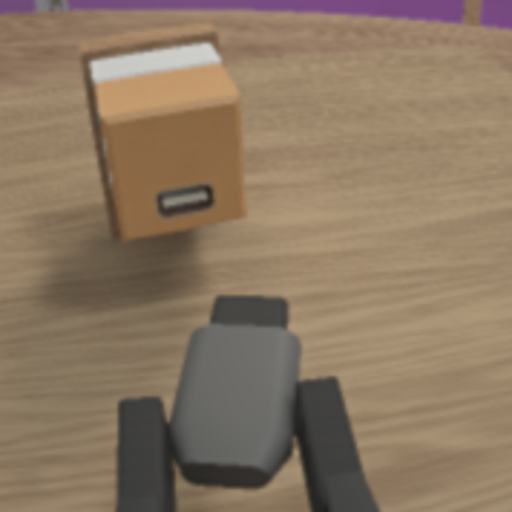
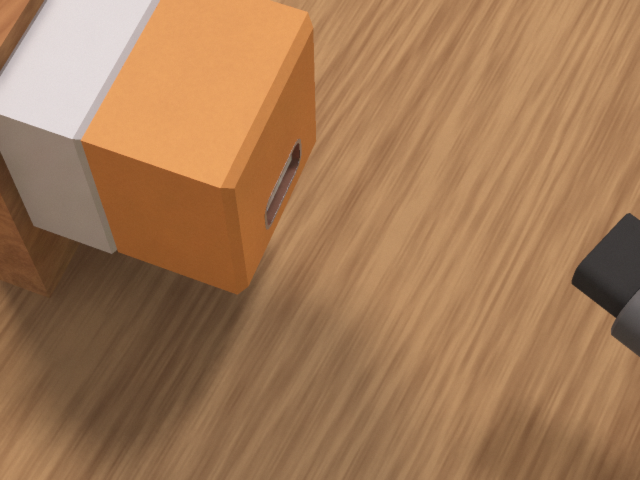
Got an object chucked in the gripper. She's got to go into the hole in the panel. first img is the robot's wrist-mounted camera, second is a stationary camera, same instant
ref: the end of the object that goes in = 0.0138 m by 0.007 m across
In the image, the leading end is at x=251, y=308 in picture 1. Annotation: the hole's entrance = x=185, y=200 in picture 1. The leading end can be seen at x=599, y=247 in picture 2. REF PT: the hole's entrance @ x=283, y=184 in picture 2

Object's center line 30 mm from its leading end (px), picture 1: x=230, y=437
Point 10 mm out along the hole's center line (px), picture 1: x=193, y=222
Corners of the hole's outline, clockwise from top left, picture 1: x=156, y=193, x=212, y=183, x=214, y=208, x=159, y=218
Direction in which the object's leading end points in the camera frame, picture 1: [0.07, -0.59, 0.80]
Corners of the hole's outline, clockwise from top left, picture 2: x=298, y=138, x=300, y=161, x=267, y=229, x=265, y=208
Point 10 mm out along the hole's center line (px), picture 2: x=339, y=203
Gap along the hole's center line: 52 mm
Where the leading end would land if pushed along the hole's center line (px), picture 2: x=290, y=144
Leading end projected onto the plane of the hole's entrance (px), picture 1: x=197, y=174
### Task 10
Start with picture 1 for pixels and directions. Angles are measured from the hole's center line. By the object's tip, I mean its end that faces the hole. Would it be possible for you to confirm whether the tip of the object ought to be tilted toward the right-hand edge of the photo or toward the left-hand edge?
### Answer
It ought to be tilted toward the left-hand edge.
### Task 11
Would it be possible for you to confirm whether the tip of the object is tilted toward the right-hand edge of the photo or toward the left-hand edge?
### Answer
It is tilted toward the right-hand edge.
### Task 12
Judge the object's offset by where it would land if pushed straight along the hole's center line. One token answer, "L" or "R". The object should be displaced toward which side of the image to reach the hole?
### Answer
L
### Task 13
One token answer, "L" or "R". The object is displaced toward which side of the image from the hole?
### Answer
R
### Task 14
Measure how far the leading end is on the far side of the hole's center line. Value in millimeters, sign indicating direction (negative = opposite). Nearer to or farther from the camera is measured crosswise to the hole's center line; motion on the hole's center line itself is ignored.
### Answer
-6
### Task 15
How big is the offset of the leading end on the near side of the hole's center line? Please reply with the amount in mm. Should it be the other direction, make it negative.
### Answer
6
